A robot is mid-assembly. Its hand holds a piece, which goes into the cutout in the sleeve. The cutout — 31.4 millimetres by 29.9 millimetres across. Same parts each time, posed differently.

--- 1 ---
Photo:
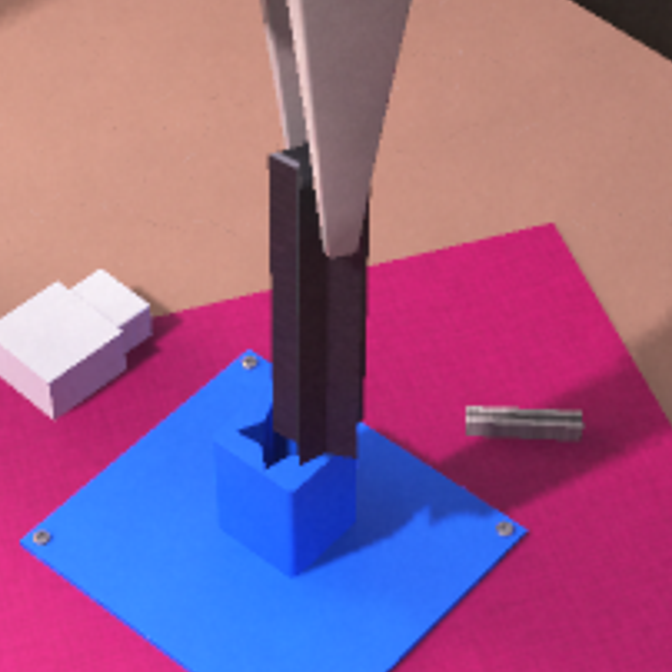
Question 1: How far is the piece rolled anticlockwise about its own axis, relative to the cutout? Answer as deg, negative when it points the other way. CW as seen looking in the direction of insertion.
-2.8
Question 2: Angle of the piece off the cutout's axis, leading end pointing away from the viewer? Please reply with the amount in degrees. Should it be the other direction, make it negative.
-4.9
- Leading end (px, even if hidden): (321, 437)
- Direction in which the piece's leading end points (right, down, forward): [-0.02, 0.73, 0.69]

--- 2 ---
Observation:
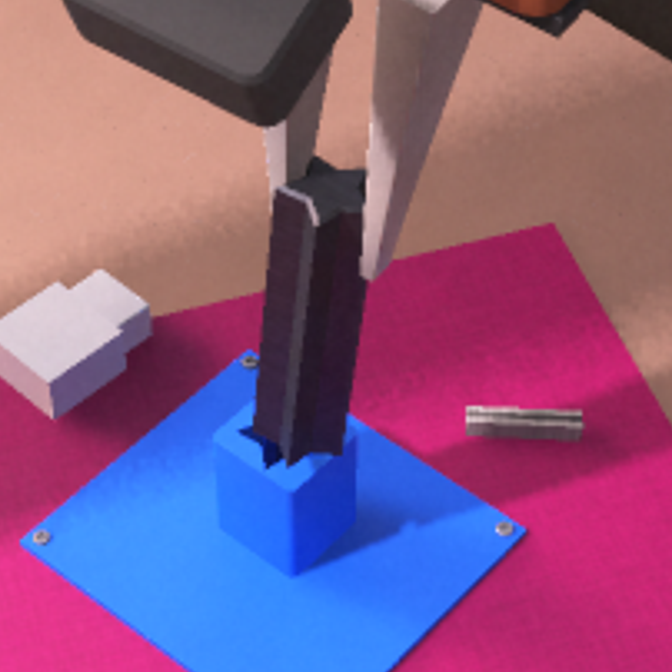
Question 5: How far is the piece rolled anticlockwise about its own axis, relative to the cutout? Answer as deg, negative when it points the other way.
7.6
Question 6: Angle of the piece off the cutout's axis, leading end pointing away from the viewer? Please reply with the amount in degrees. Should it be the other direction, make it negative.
2.2
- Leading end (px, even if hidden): (300, 434)
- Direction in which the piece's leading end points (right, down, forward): [-0.10, 0.63, 0.77]

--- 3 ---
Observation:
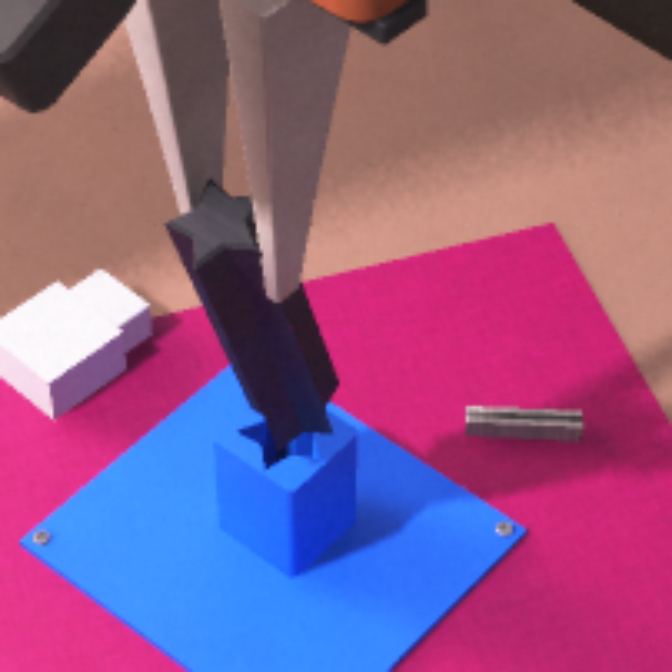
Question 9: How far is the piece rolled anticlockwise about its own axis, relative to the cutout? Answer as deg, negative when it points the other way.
-2.1
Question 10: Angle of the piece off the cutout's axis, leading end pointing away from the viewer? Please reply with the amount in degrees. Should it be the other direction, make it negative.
12.4
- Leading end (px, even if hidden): (299, 410)
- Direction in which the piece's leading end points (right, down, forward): [0.16, 0.48, 0.86]

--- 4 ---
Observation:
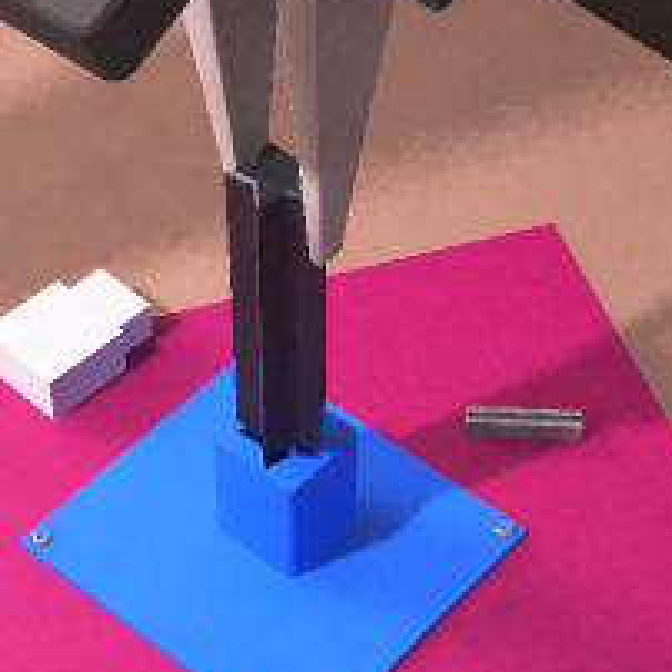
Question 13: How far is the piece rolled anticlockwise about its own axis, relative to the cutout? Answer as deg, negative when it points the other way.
0.0
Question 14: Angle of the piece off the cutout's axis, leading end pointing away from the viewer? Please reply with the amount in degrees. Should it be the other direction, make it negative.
0.0
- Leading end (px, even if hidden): (284, 426)
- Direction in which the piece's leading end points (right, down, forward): [-0.02, 0.66, 0.75]
